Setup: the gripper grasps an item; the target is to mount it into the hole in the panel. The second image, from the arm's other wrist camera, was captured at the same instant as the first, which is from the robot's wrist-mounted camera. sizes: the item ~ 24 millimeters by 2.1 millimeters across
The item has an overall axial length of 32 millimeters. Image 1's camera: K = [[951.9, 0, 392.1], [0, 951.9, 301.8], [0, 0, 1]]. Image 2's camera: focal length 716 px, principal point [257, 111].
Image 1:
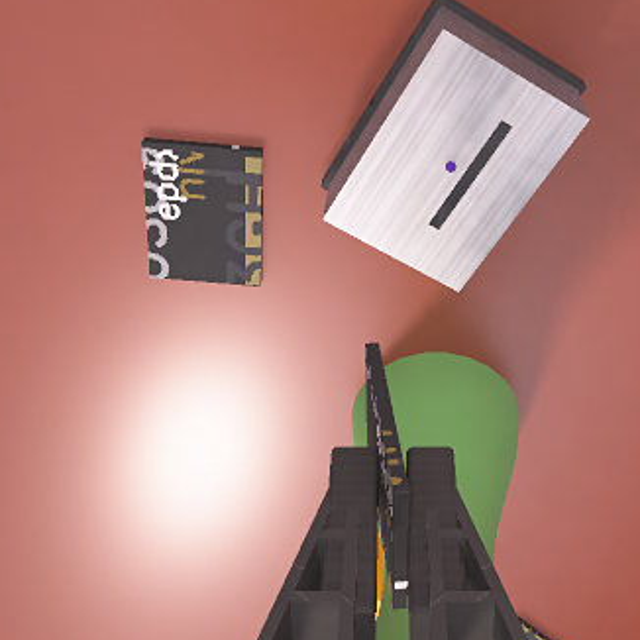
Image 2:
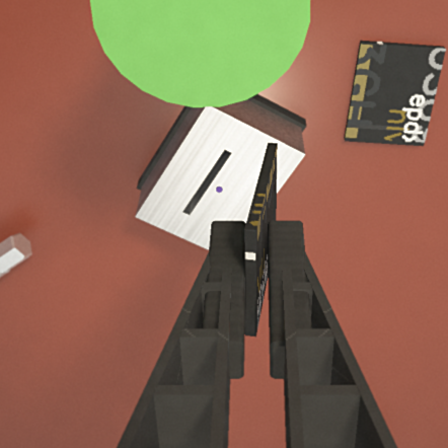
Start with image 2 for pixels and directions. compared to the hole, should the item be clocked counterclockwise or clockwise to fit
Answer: clockwise

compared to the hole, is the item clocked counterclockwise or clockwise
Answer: counterclockwise

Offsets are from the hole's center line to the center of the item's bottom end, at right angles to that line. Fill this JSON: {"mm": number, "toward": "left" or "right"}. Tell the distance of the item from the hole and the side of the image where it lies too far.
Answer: {"mm": 16.0, "toward": "right"}

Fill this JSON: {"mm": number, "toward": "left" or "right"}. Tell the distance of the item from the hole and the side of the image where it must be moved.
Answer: {"mm": 16.0, "toward": "left"}

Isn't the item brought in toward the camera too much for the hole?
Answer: Yes

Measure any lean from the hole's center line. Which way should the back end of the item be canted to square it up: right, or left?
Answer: It should be canted right.

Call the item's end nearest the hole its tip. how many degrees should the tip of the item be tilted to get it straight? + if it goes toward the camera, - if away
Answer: +3°
